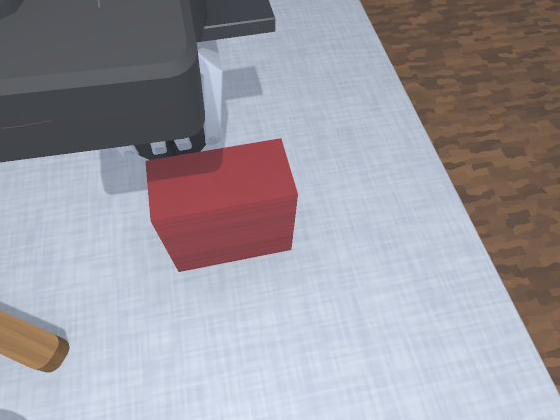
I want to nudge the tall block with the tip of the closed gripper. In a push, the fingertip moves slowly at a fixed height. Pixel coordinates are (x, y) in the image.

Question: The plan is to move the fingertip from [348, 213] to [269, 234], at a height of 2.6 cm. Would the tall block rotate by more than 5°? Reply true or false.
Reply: true
